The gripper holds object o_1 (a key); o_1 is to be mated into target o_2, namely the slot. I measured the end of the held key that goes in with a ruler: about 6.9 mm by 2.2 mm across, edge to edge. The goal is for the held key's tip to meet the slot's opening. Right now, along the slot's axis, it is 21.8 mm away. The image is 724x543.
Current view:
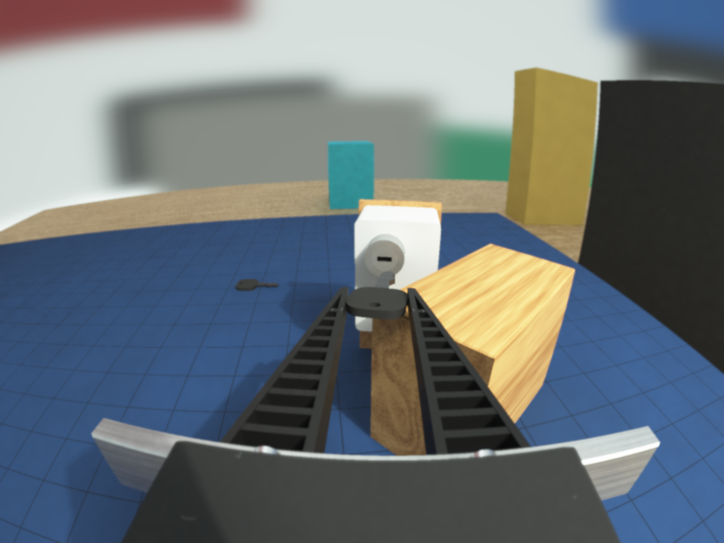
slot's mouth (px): (384, 259)
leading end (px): (389, 274)
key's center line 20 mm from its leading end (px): (382, 290)
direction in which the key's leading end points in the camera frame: [0.20, -0.31, 0.93]
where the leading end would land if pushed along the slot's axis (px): (392, 256)
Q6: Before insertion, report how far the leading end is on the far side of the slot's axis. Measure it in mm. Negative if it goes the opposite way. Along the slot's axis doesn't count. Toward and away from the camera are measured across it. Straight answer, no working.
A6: -2.3
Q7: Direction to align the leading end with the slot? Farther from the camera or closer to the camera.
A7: farther
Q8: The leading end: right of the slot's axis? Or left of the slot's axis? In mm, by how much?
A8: 3.8 mm right
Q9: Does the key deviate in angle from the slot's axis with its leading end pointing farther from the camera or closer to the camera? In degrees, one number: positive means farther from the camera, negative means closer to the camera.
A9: 5
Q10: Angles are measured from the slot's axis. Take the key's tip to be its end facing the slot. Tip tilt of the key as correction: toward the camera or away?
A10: As correction, the tip should be tilted 5° toward the camera.
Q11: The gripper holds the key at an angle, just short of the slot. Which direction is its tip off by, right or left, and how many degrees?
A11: Right, 5 degrees
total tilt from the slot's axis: 7°
